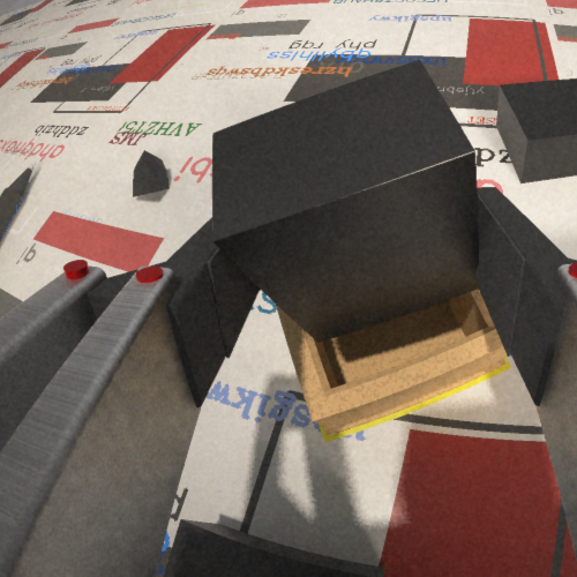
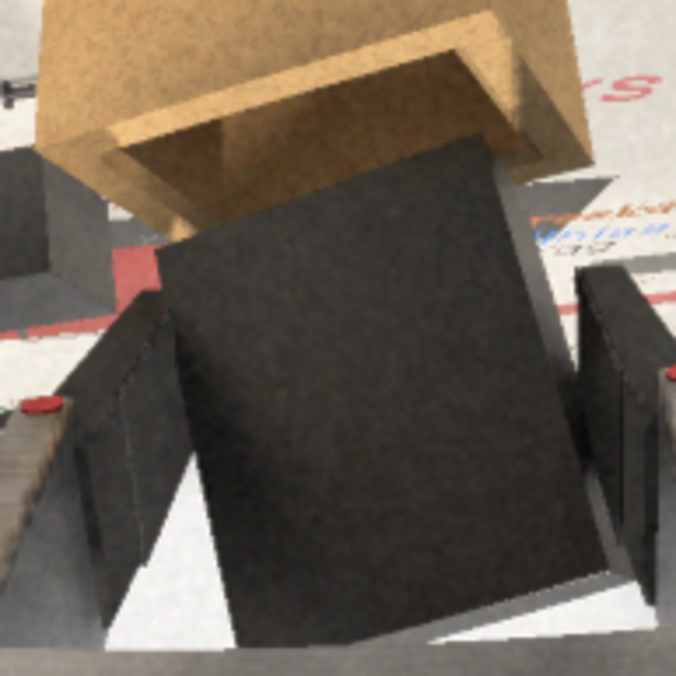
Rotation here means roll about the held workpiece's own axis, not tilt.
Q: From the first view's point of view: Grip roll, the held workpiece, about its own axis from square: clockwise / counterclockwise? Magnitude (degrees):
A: 14° counterclockwise
